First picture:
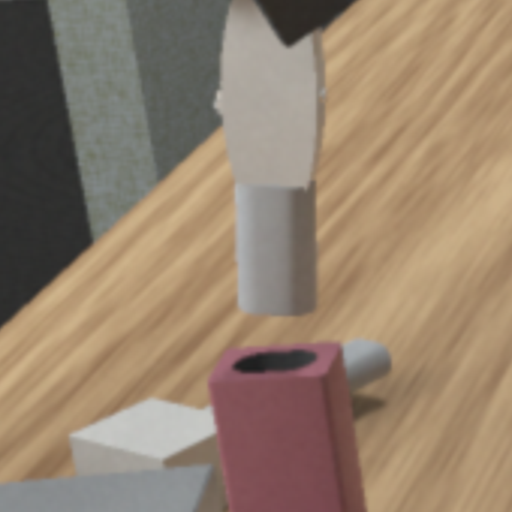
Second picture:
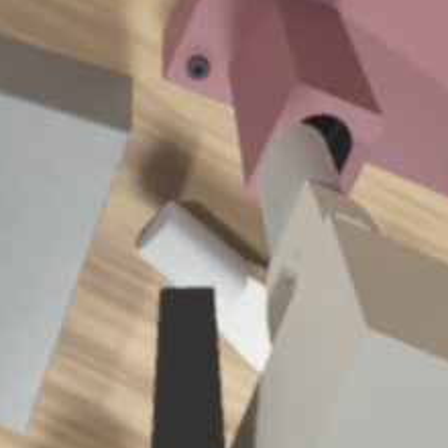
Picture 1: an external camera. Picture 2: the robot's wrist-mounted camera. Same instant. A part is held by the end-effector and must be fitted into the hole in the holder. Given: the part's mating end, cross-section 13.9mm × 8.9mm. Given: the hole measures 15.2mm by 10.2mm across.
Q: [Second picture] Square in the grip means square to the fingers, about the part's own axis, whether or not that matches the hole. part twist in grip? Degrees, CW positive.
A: +26°
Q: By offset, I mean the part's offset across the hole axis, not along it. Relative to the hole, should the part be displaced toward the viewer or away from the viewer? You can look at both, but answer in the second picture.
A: Away from the viewer
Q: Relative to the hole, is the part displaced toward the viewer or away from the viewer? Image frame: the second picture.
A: Toward the viewer
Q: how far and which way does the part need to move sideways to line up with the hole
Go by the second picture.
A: 3.9 mm right
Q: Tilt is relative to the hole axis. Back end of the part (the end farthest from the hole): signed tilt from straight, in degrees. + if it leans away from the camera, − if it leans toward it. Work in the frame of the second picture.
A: -8°
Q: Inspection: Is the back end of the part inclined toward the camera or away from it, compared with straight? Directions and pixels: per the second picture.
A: The back end is inclined 8° toward the camera.
